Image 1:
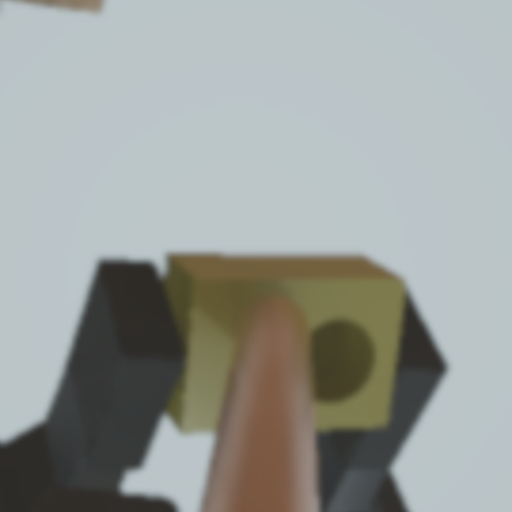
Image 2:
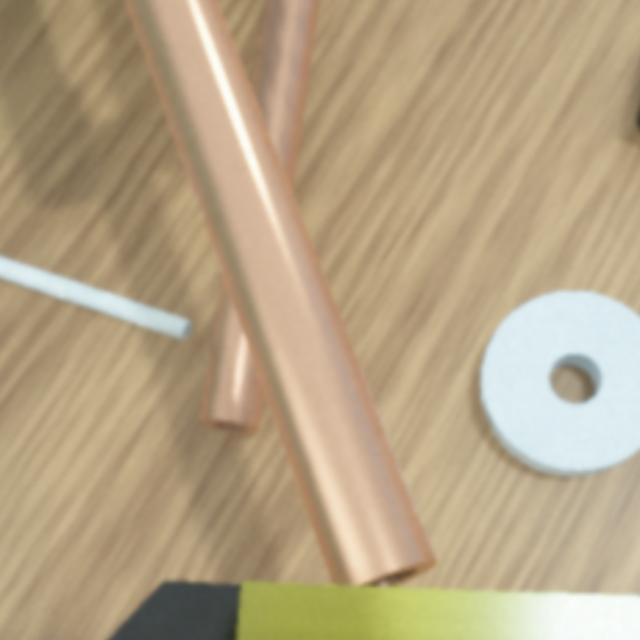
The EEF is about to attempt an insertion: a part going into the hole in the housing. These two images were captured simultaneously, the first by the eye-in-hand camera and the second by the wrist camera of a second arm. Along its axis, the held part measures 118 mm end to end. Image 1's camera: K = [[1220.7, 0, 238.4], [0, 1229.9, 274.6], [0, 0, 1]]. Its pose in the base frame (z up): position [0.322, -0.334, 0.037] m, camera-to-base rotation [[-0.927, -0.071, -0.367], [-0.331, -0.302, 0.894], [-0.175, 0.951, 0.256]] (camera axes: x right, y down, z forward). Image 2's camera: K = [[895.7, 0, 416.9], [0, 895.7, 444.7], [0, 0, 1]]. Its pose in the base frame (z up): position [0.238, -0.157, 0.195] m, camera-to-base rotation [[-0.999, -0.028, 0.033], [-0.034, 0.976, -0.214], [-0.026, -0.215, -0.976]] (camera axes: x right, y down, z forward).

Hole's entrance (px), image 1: [335, 362]
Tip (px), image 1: [273, 331]
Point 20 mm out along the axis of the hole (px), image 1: [388, 405]
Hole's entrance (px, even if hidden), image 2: [510, 603]
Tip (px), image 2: [388, 581]
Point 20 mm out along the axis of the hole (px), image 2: [511, 419]
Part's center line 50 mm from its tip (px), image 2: [250, 211]
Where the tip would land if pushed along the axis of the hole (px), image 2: [387, 603]
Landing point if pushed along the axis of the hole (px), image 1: [268, 326]
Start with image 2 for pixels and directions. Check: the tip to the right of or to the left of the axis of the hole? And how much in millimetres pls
Left, 13 mm
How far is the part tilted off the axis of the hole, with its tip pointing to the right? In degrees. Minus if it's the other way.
23.1
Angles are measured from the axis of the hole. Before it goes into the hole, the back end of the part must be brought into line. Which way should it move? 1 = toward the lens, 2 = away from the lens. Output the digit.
1
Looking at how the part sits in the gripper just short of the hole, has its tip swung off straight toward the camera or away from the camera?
Its tip has swung 1.7° toward the camera.
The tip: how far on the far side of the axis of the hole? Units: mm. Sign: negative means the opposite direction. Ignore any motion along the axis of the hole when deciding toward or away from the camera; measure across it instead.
5
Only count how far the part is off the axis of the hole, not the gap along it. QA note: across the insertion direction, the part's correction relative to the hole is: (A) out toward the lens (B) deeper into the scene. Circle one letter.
A
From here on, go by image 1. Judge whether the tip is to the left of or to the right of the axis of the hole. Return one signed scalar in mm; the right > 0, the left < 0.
-12
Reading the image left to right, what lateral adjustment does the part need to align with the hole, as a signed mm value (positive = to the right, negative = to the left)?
+12 mm
